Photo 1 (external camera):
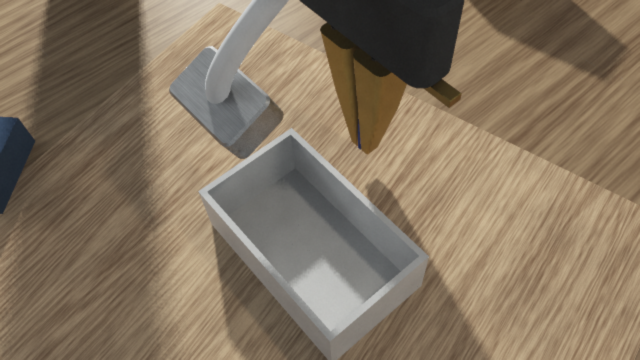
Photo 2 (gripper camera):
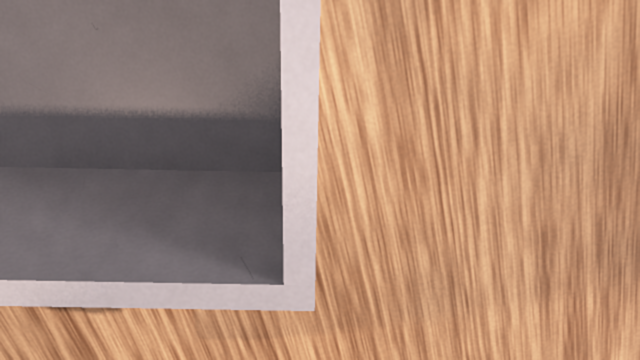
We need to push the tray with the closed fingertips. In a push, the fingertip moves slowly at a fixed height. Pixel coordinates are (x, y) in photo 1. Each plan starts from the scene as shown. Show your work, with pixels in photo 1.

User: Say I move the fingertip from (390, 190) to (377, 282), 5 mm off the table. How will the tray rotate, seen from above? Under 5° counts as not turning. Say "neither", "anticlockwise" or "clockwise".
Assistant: Center of mass: (310, 242)
Looking along the push, its line passes 46 mm left of the center of mass.
Pushing on the left turns it clockwise.
Answer: clockwise

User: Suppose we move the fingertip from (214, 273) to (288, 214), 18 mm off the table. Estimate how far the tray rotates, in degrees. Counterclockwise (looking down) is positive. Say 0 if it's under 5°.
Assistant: Center of mass: (310, 242)
Looking along the push, its line passes 26 mm left of the center of mass.
Pushing on the left turns it clockwise.
Answer: -23
